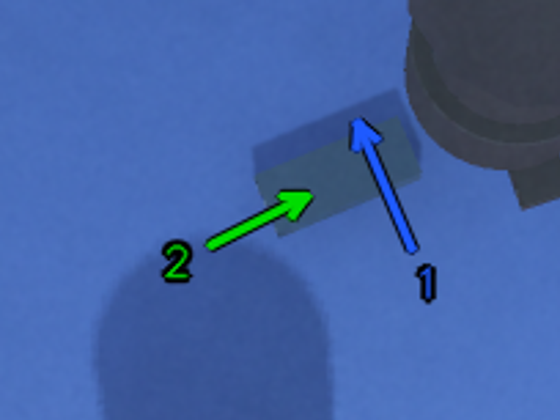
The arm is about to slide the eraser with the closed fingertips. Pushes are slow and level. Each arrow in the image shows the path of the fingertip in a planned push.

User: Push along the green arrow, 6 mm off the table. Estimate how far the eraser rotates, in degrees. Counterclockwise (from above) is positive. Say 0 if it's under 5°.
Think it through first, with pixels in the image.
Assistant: The push goes from [210, 245] to [306, 196].
In the image, it goes mostly right.
The center of mass is at [337, 177].
The push's line passes through the center of mass.
Pushing right, through the center of mass, slides it with almost no turn.
Answer: 0
